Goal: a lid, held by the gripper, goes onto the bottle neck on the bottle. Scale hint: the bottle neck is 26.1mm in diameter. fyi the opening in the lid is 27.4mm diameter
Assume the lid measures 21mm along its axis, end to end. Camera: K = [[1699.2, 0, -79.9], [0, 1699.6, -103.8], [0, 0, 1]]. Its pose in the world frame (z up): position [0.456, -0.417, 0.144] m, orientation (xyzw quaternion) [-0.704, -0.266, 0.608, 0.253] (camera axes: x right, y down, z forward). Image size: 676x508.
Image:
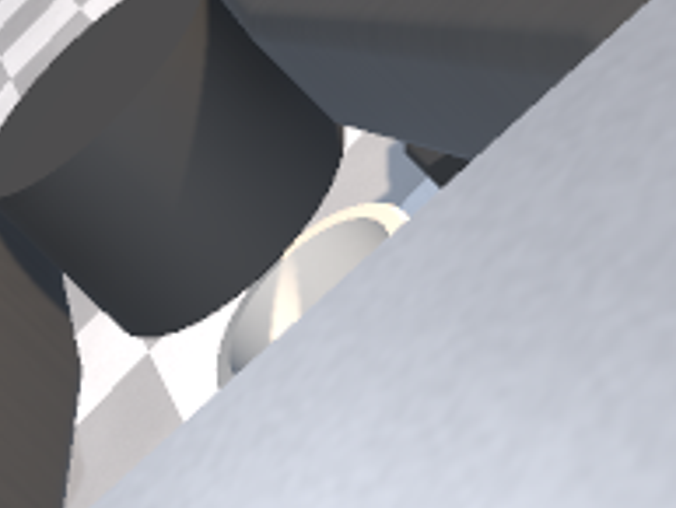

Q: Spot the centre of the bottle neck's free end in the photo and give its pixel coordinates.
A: (307, 300)
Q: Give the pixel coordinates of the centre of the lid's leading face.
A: (228, 219)
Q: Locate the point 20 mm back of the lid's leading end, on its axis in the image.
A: (94, 87)
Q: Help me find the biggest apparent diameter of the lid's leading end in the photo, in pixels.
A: 304 px
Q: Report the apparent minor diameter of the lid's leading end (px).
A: 119 px
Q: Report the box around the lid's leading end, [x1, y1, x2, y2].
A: [117, 107, 346, 340]
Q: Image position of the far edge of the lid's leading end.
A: (188, 182)
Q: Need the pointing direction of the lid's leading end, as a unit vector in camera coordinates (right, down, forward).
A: [0.71, 0.70, 0.13]
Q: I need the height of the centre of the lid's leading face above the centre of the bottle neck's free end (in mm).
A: 10 mm
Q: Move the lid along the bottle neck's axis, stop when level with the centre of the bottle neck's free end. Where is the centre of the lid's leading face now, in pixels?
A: (292, 279)
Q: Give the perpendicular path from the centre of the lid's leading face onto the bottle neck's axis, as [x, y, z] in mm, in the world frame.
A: [5.7, -0.5, 0.0]
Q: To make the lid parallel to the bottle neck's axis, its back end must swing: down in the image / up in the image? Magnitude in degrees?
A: down, 1°
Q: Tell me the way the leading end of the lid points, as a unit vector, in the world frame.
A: [0.00, -0.02, -1.00]
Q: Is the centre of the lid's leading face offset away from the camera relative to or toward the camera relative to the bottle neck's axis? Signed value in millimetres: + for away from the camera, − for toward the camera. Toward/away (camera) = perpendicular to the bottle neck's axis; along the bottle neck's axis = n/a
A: 6
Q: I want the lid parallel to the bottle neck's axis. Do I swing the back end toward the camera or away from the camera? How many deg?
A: 0°
